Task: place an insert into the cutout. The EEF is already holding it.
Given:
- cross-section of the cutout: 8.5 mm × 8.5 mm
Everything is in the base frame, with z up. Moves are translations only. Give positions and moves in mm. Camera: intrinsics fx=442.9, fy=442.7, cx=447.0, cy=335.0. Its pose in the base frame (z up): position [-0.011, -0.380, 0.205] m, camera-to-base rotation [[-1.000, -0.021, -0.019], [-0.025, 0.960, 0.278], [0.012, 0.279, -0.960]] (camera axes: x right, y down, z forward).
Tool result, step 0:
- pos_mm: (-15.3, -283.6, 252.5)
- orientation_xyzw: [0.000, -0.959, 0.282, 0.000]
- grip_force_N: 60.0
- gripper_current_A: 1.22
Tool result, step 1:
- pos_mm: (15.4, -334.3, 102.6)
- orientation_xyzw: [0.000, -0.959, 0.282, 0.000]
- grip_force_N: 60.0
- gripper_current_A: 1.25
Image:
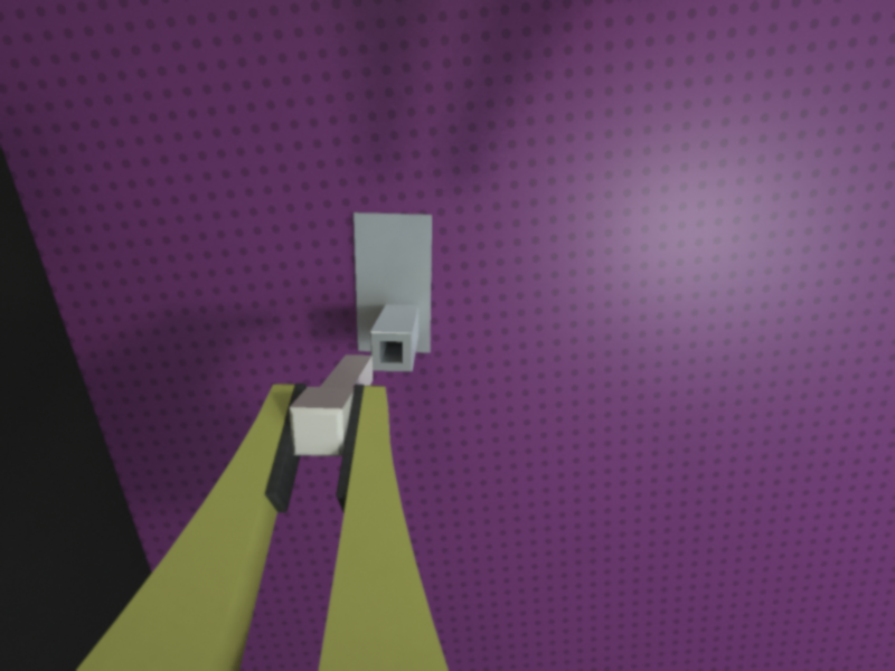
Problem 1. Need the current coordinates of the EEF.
(15.4, -334.3, 102.6)

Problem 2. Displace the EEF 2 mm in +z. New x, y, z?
(15.4, -334.3, 104.6)
